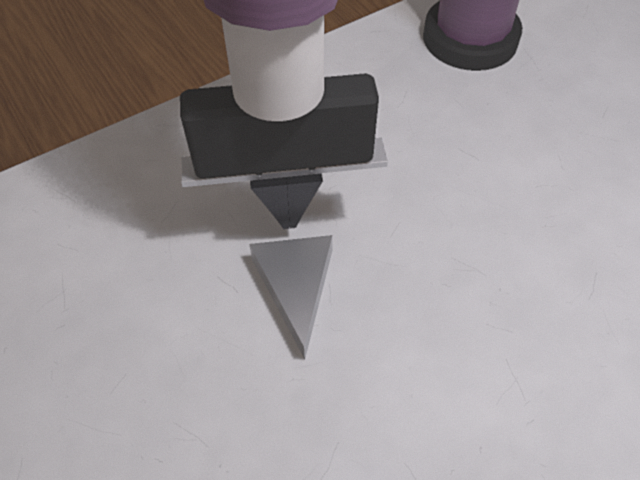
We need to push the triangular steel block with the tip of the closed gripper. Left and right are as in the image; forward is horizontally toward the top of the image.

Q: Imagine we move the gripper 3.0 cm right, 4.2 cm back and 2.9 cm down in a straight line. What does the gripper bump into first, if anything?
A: The triangular steel block
